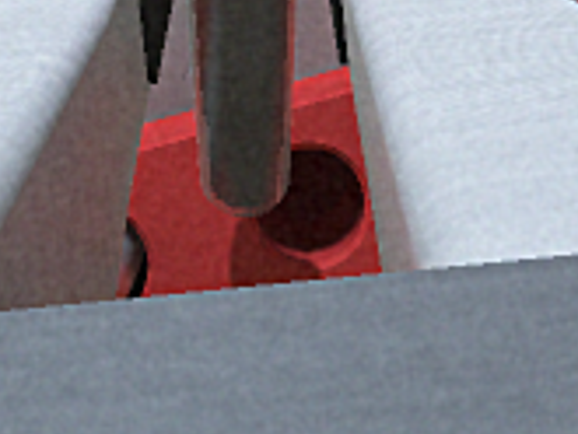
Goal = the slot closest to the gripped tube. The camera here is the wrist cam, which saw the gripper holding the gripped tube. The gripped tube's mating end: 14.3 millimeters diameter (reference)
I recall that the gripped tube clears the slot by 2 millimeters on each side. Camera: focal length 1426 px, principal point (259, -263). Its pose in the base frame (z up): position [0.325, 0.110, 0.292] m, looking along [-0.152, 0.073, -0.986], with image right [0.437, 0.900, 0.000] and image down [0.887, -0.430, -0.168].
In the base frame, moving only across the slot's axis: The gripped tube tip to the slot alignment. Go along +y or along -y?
+y
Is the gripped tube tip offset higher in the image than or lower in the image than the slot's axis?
Higher
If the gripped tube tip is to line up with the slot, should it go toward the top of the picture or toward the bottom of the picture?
Down
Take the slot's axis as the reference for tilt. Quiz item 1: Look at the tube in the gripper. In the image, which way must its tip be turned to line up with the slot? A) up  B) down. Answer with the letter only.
A
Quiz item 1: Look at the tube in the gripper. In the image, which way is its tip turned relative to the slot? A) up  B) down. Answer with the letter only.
B
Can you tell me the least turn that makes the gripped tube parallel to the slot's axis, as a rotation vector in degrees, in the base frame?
[13, 28, 0]
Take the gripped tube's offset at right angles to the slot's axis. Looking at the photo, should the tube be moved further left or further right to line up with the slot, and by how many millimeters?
Further right, 11 mm
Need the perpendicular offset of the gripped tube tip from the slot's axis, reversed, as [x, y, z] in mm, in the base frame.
[9.9, 7.0, 0.0]
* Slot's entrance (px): (310, 205)
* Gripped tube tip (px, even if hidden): (244, 176)
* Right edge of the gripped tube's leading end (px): (284, 176)
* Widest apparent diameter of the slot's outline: 115 px
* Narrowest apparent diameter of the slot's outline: 110 px
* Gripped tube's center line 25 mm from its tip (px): (243, 105)
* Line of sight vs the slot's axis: 9°
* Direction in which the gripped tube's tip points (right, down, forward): [0.00, 0.65, 0.76]
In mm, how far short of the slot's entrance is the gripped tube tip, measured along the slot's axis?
Hard to tell from nearly end-on: about 3 to 28 mm. A look from the side would settle it.
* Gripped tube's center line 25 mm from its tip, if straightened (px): (242, 200)
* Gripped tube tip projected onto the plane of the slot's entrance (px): (245, 169)
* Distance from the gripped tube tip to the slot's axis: 12 mm
